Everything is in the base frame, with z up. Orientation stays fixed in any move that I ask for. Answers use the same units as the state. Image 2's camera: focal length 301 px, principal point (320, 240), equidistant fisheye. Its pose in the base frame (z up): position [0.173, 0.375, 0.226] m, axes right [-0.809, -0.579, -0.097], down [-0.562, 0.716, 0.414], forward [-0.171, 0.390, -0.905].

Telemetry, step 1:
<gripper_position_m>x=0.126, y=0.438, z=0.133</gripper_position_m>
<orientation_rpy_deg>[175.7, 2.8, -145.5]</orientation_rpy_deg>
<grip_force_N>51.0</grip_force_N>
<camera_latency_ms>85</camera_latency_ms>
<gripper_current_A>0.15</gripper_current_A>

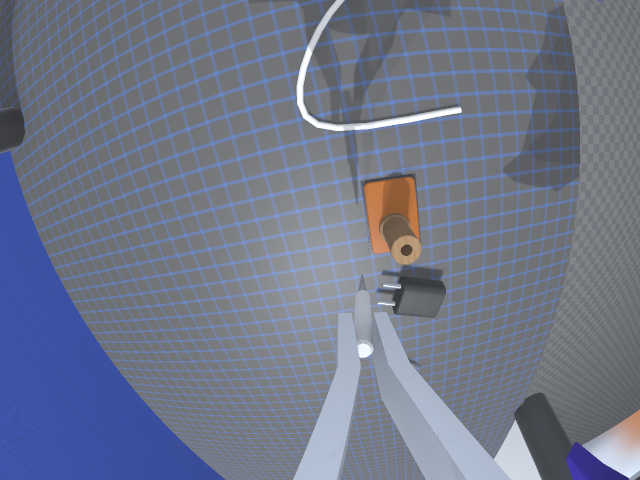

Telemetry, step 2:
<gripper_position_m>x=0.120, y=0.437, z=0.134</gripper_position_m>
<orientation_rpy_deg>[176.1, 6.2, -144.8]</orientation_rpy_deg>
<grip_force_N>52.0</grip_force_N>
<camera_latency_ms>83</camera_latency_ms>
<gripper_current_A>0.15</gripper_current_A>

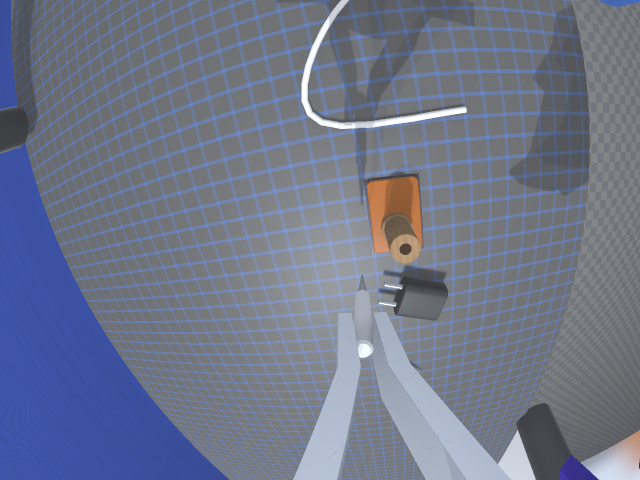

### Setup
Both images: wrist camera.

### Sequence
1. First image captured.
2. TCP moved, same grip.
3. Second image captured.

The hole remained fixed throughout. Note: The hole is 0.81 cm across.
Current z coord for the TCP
0.134 m

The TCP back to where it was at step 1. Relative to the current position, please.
x=0.006, y=0.001, z=-0.001
